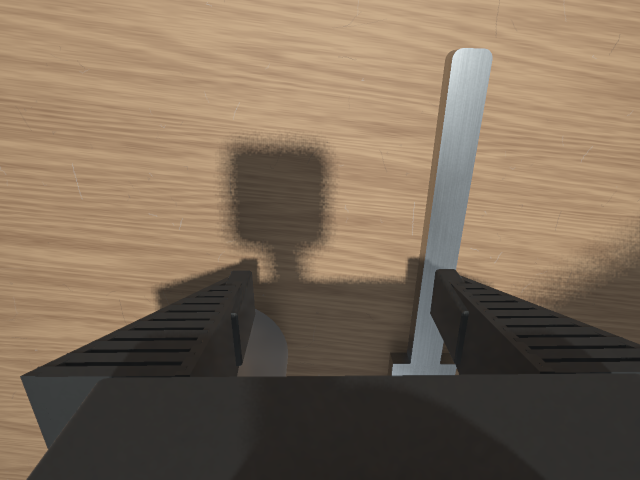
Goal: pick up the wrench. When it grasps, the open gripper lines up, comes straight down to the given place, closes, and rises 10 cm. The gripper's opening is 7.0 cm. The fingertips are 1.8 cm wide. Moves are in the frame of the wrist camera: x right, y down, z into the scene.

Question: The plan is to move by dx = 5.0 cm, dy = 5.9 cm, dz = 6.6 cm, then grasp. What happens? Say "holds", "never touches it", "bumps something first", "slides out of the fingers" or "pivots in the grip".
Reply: holds
